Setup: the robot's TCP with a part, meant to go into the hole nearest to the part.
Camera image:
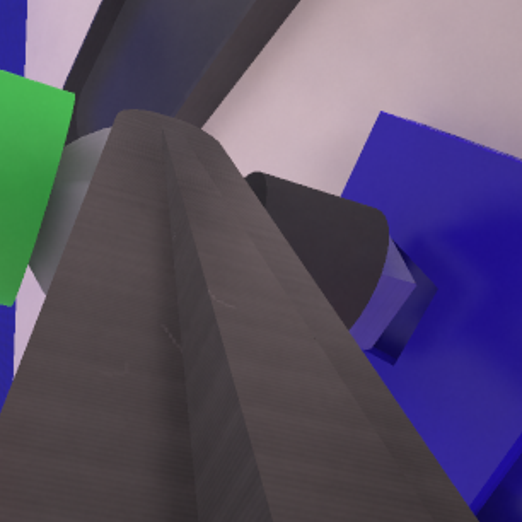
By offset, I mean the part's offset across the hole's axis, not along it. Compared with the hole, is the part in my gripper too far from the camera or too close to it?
It's too close to the camera.
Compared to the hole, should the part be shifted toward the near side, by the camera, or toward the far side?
Toward the far side, 3.4 mm.
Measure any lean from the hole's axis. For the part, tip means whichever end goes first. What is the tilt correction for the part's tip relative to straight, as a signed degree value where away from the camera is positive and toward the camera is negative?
+10.9°
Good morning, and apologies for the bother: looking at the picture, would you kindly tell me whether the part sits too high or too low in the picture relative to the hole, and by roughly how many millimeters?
Too high, by 1.4 mm
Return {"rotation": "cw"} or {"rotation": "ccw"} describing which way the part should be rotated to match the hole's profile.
{"rotation": "ccw"}
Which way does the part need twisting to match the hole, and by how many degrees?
Counterclockwise, 5.9°
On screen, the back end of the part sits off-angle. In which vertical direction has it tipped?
Up
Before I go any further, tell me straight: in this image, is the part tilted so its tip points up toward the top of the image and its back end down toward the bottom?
No
